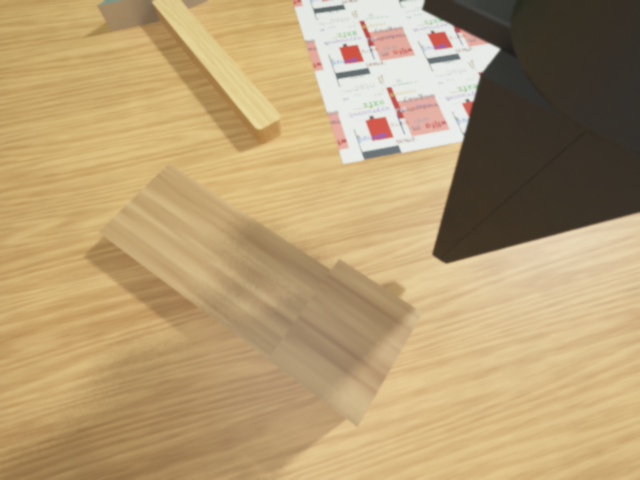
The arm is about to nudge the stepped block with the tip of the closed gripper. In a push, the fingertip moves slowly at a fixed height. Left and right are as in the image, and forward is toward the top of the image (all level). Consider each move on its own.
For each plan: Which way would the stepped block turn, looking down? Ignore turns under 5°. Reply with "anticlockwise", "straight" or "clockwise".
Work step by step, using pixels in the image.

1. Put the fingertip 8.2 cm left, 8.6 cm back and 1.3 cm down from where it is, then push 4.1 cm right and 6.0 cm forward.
Center of mass: (273, 293)
Path: (280, 439) to (362, 311)
Looking along the push, its line passes 4.3 cm right of the center of mass.
Pushing on the right turns it counterclockwise.
Answer: anticlockwise

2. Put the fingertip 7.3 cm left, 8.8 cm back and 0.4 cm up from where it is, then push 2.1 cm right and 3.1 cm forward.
Center of mass: (273, 293)
Path: (296, 449) to (345, 370)
Looking along the push, its line passes 5.1 cm right of the center of mass.
Pushing on the right turns it counterclockwise.
Answer: anticlockwise
